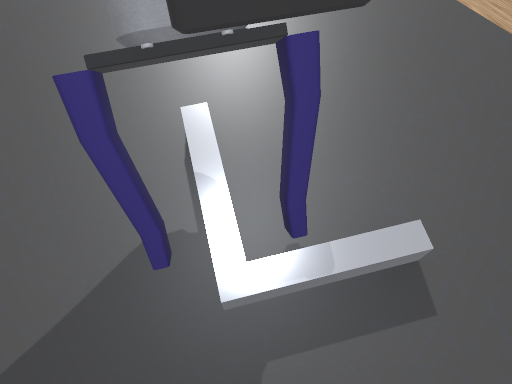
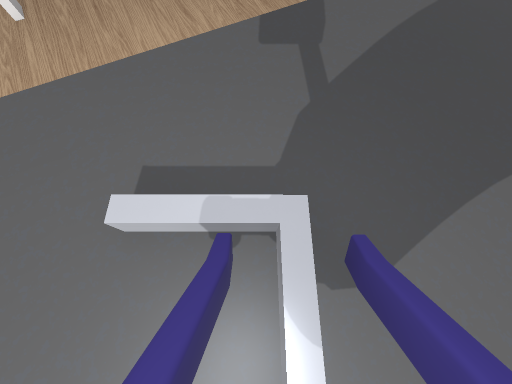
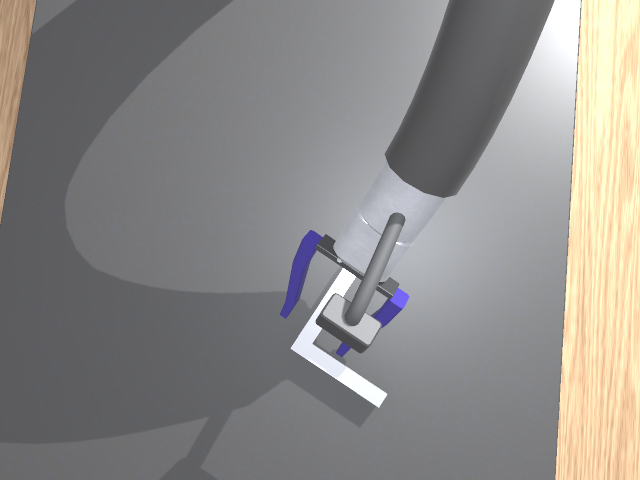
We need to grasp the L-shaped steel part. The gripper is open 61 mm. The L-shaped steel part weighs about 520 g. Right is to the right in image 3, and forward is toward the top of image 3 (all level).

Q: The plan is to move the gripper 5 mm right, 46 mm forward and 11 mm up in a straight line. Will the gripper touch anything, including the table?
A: No.
